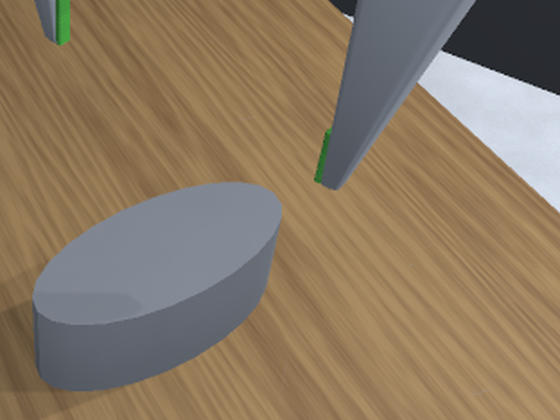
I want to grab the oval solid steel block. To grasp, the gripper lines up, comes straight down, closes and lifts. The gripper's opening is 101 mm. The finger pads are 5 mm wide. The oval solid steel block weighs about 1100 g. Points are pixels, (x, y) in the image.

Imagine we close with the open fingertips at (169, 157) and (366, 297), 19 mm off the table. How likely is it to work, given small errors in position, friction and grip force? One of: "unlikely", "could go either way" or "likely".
unlikely
